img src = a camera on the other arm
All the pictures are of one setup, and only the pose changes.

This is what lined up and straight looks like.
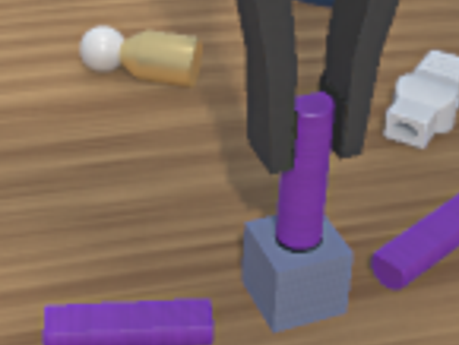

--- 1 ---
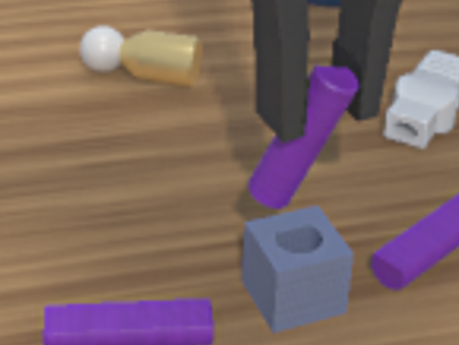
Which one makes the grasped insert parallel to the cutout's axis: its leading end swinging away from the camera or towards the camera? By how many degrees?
2 degrees towards

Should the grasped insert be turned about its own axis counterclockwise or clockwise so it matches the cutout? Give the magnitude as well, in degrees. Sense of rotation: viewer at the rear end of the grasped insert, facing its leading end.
0 degrees

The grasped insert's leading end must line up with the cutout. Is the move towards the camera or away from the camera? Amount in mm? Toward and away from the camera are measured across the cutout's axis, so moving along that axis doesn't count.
6.4 mm towards

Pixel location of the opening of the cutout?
[298, 237]

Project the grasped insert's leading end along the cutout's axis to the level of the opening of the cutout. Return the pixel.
[266, 218]

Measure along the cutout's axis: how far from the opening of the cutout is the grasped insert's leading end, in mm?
7.5 mm

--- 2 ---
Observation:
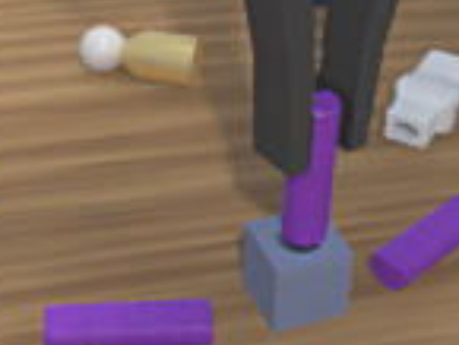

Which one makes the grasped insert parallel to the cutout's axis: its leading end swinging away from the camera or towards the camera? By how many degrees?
0 degrees

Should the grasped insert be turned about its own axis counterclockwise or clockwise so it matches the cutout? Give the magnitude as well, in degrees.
4 degrees clockwise

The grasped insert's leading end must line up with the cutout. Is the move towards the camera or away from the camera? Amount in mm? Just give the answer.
1.4 mm towards

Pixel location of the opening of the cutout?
[298, 237]

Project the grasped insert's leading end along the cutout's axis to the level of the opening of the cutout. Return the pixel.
[304, 234]

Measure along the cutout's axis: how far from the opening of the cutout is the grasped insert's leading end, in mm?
0.5 mm

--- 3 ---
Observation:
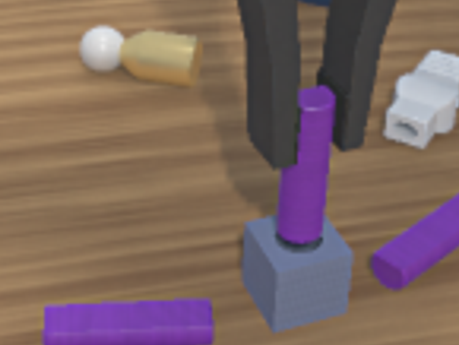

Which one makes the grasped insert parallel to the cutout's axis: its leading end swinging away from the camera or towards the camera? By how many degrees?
0 degrees

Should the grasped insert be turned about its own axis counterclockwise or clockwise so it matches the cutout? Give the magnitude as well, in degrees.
0 degrees

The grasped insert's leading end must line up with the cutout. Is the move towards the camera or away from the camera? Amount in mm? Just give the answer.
0.1 mm towards

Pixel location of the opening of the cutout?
[298, 237]

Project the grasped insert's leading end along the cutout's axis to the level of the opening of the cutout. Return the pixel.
[298, 237]

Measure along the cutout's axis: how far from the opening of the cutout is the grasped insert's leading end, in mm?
2.4 mm

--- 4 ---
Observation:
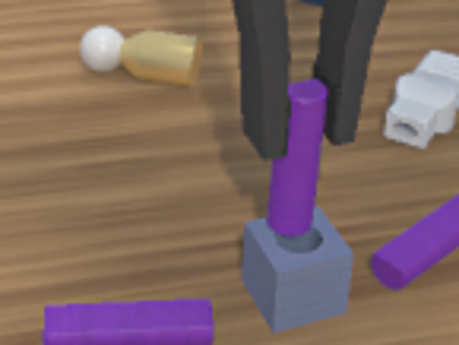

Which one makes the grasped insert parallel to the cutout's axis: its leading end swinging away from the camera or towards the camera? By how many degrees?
2 degrees away

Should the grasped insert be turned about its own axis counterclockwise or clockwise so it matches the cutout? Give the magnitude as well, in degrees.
4 degrees clockwise

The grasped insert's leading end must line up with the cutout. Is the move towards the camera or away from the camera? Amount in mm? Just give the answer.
4.4 mm towards

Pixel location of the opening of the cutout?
[298, 237]

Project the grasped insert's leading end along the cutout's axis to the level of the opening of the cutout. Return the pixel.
[289, 225]

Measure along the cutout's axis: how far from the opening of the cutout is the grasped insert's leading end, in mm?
0.4 mm

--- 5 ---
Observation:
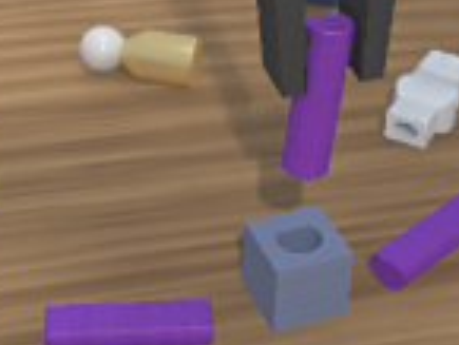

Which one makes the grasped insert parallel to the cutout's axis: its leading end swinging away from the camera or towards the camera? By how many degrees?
2 degrees away

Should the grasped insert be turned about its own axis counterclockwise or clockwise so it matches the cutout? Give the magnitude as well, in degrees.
3 degrees counterclockwise

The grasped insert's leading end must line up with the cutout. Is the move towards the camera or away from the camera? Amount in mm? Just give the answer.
0.1 mm away

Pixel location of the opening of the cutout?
[298, 237]

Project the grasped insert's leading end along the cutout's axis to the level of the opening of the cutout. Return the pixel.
[298, 238]

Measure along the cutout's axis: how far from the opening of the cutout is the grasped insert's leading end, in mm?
20.3 mm

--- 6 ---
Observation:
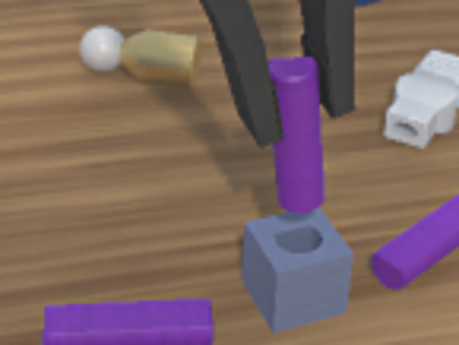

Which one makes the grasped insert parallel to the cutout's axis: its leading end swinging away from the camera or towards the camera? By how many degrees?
3 degrees towards

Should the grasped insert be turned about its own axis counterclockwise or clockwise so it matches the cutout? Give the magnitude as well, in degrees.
22 degrees counterclockwise

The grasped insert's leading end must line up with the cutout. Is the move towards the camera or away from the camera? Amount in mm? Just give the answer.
0.0 mm

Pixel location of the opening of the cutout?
[298, 237]

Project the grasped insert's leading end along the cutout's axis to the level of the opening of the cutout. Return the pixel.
[298, 237]

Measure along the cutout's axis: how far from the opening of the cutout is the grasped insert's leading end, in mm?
11.1 mm

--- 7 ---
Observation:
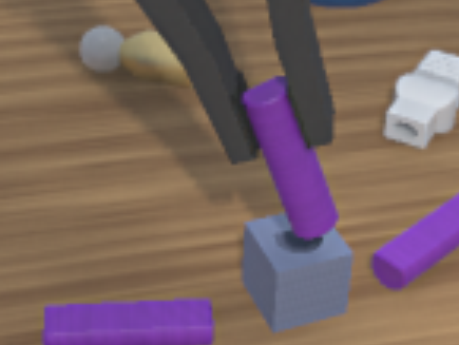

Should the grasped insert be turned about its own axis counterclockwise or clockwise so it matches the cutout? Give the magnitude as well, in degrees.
1 degree clockwise

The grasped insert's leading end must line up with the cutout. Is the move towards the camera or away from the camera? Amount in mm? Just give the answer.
7.3 mm away

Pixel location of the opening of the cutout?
[298, 237]

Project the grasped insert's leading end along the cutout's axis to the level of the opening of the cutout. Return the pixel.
[312, 259]

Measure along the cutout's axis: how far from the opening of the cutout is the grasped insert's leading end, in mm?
10.4 mm
